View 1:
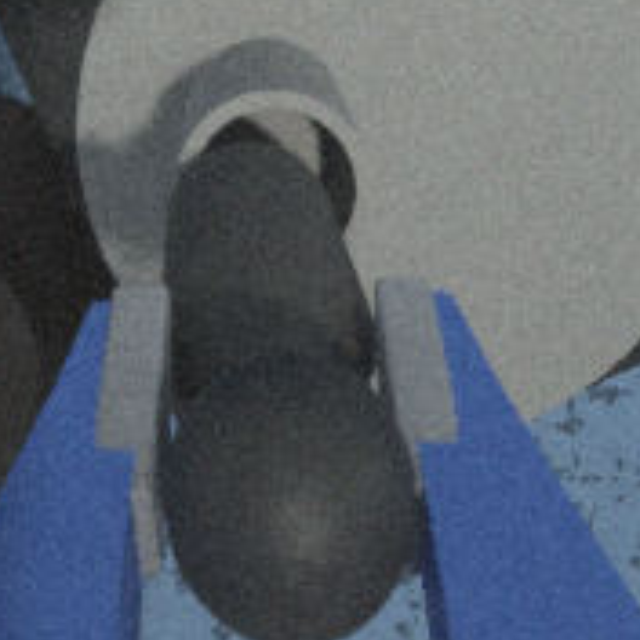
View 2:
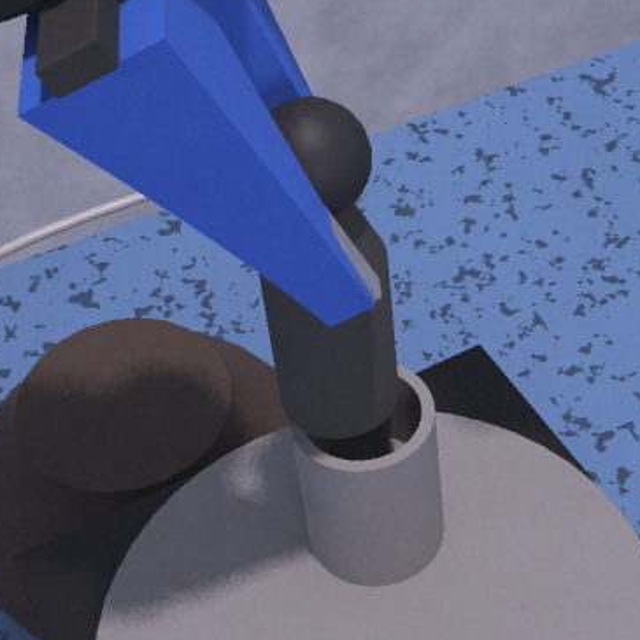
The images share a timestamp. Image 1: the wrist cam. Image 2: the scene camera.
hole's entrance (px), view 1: (274, 189)
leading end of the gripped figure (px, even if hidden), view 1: (248, 222)
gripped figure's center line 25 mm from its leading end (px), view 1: (259, 293)
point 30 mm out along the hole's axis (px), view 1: (284, 270)
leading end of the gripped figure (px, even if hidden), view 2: (339, 392)
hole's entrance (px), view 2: (361, 413)
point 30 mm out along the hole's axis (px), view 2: (348, 314)
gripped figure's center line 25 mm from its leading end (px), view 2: (329, 313)
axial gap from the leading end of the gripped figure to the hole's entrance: 3 mm
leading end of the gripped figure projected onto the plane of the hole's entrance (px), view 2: (341, 401)
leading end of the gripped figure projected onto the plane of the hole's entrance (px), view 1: (248, 216)

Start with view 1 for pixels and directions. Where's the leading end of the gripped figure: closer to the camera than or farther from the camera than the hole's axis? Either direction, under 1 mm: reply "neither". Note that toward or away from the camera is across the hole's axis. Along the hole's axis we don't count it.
farther

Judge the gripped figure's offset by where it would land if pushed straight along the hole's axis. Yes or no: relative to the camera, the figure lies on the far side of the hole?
Yes

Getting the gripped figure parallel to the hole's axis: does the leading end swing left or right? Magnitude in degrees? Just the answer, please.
2 degrees right

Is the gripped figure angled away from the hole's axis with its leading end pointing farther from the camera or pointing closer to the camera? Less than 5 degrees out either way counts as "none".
none

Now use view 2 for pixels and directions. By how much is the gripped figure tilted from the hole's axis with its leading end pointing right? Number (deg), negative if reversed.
-1
